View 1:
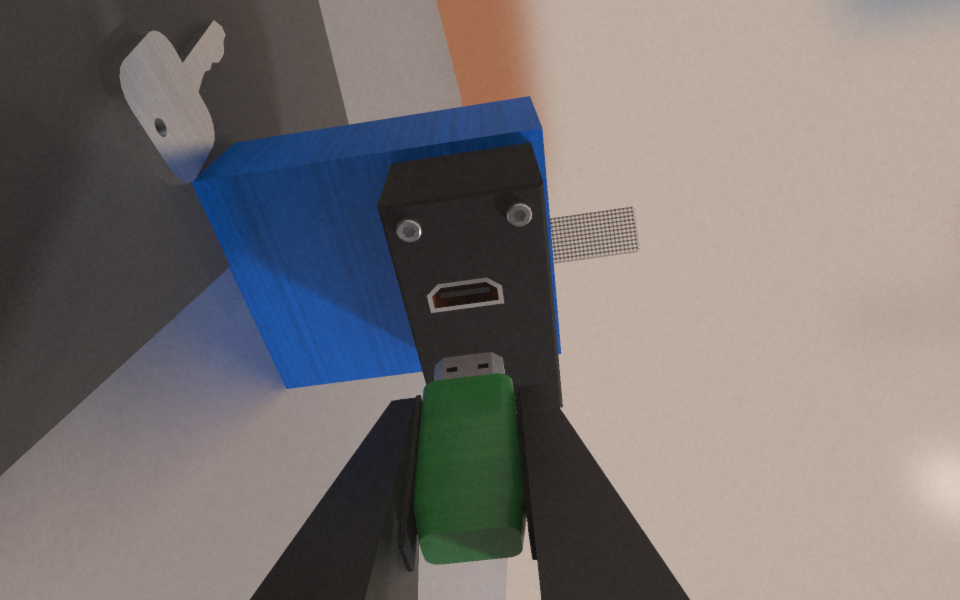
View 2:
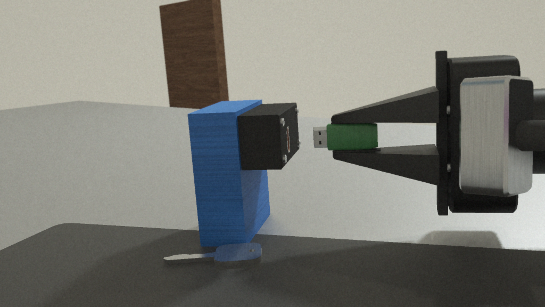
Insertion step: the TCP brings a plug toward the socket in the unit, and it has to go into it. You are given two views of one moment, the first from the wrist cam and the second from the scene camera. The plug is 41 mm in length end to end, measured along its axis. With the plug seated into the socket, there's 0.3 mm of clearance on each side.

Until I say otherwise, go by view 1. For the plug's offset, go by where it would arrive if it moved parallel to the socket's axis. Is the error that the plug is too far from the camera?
Yes

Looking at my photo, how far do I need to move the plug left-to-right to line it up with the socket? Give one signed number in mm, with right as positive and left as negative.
-0.9 mm

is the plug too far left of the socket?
no

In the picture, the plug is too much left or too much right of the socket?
Too much right
